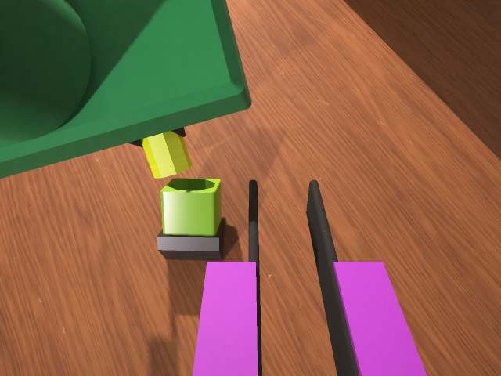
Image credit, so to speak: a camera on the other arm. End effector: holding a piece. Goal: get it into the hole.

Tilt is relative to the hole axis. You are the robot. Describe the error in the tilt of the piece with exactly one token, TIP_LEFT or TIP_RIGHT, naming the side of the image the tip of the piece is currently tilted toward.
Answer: TIP_RIGHT
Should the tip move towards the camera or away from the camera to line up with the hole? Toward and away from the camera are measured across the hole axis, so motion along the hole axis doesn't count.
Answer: towards
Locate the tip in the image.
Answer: (173, 171)
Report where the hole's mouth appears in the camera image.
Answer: (192, 184)
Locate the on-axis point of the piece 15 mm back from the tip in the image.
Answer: (166, 150)
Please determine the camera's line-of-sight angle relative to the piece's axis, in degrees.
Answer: 81
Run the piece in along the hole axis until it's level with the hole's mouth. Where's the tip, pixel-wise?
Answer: (173, 178)
